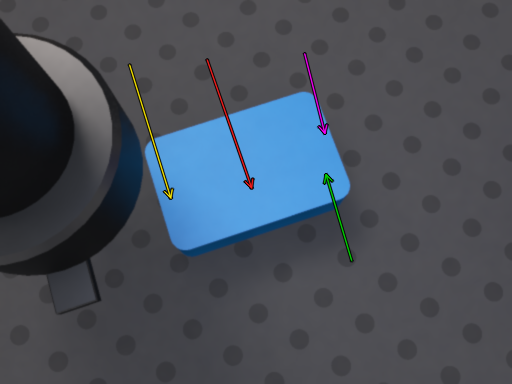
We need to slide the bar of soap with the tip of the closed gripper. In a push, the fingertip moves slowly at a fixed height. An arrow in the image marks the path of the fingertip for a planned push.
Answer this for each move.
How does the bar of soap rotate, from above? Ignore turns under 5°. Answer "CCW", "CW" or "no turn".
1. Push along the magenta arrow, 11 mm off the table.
CW
